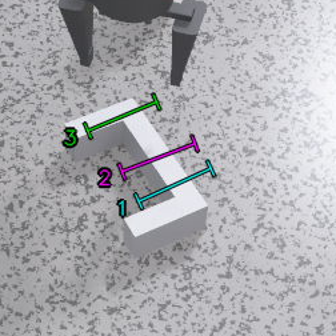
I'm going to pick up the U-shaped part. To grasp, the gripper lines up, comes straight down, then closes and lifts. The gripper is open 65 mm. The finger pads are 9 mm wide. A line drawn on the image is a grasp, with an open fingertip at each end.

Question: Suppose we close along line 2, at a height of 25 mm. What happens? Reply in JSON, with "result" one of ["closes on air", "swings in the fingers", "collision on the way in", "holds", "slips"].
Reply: {"result": "holds"}
